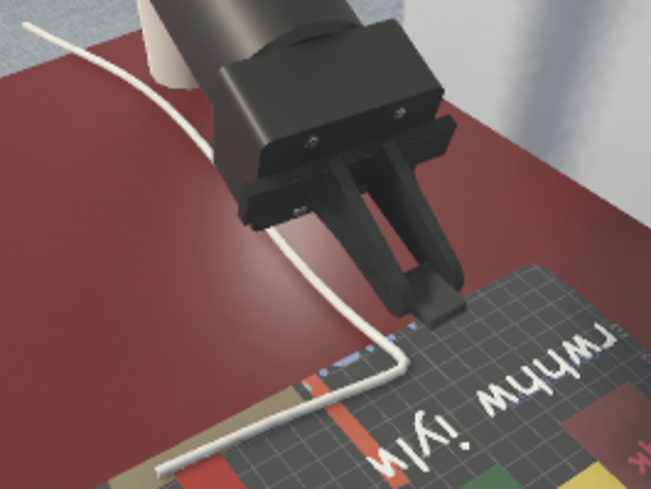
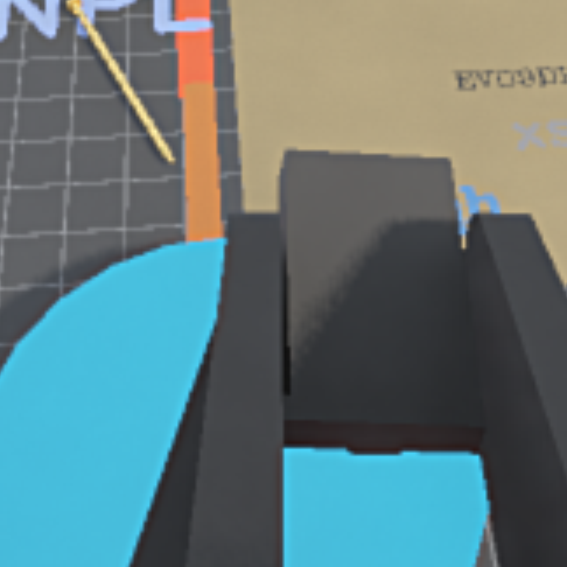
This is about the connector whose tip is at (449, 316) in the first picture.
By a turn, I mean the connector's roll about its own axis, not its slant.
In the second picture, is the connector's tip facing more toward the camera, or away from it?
away
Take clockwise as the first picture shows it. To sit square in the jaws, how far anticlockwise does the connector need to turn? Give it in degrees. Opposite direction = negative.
-7
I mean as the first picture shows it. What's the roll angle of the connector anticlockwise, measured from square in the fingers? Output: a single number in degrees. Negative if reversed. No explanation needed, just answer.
+7
